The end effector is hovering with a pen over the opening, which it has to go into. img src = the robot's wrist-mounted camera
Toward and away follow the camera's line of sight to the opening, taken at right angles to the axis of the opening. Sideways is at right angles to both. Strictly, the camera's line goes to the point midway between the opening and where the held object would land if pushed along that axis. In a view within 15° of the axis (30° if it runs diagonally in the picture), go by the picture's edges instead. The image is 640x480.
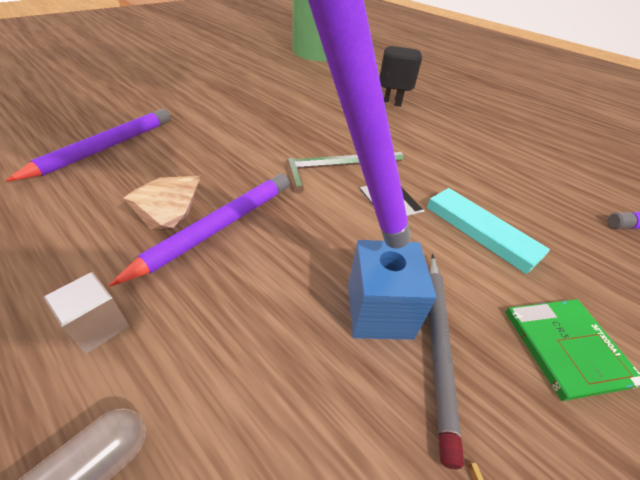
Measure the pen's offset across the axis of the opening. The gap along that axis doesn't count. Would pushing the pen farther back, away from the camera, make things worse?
Yes
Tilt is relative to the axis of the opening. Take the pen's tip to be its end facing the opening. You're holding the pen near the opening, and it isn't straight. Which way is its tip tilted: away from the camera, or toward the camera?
away
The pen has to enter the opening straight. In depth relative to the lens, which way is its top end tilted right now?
Toward the lens
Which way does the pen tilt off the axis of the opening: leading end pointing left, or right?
right
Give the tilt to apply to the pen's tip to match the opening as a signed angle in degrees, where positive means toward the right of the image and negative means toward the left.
-17°
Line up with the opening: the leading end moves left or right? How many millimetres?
1.0 mm right
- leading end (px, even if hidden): (397, 238)
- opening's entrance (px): (392, 260)
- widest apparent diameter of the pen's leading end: 21 px
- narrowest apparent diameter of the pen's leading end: 17 px
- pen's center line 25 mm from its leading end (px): (386, 197)
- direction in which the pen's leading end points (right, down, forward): [0.32, 0.54, 0.78]
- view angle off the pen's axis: 34°
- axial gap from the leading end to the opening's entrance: 9.7 mm
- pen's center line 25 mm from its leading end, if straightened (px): (415, 185)
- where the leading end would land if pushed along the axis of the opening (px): (392, 255)
